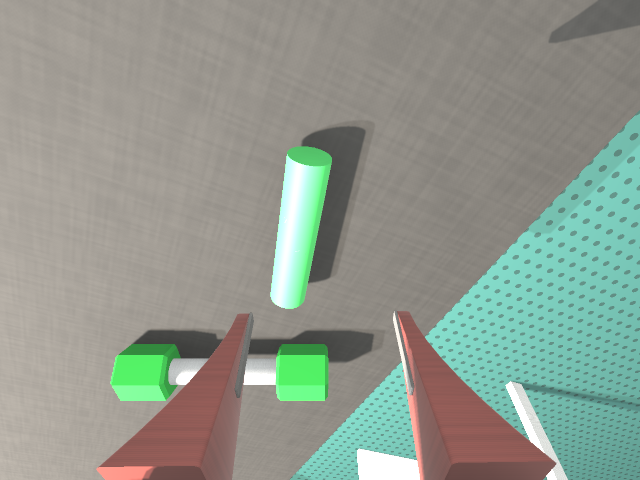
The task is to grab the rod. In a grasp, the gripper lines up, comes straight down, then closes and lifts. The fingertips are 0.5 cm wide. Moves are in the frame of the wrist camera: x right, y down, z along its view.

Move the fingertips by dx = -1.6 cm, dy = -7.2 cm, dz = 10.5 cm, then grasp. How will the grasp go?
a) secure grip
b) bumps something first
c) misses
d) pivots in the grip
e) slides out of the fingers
a

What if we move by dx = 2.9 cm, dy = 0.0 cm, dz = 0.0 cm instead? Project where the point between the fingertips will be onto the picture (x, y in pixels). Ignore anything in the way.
(404, 315)

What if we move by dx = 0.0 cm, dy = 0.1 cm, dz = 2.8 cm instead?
(322, 303)

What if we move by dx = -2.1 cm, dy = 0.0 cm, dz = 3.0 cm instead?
(275, 302)

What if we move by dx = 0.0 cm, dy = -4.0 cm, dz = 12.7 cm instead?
(321, 221)

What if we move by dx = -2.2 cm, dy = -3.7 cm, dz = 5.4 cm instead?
(279, 220)

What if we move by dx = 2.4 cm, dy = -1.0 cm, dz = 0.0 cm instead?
(390, 288)

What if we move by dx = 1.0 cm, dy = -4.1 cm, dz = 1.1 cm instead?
(349, 203)

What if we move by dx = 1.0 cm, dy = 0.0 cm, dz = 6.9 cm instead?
(341, 289)
